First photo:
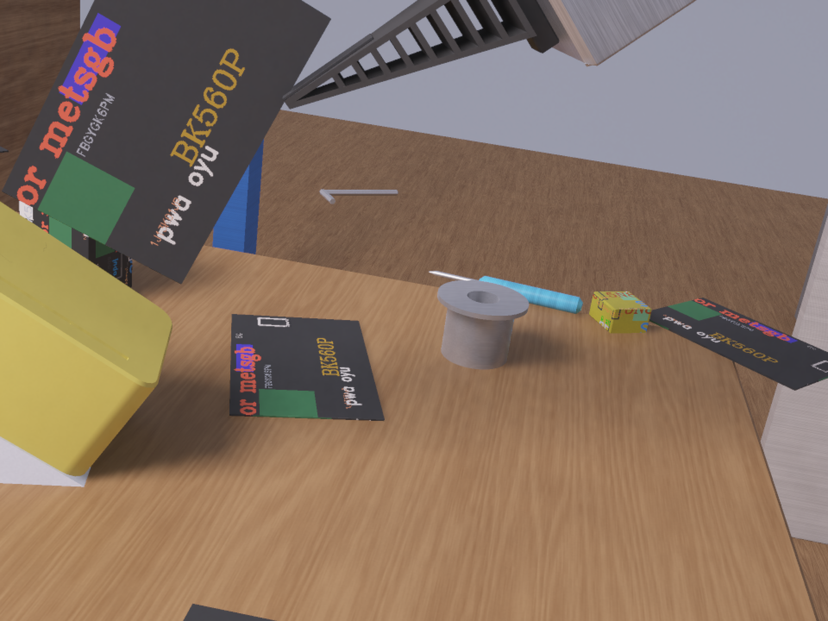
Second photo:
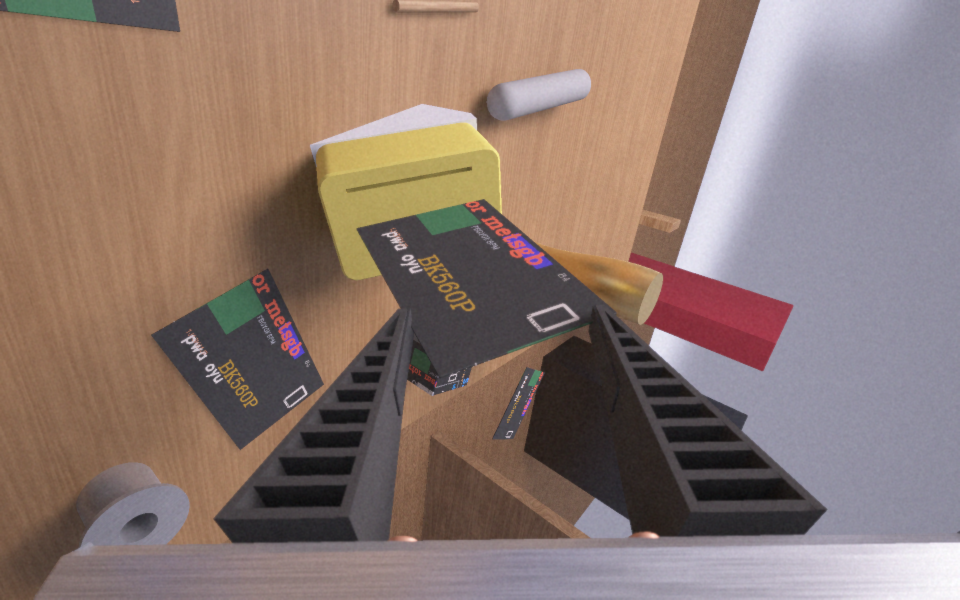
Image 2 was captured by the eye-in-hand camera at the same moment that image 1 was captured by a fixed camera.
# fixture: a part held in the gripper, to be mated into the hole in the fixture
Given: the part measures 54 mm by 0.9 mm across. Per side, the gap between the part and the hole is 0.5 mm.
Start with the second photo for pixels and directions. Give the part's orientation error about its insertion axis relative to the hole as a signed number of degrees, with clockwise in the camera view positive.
2.5°
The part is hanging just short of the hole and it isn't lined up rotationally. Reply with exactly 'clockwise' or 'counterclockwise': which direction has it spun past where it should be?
clockwise
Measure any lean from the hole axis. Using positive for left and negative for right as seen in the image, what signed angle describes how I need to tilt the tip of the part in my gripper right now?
-8.2°
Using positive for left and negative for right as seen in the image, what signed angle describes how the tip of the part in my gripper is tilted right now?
8.2°
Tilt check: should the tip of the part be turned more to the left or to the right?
right
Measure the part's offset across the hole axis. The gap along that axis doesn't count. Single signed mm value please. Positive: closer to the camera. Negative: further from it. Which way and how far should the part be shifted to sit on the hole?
5.2
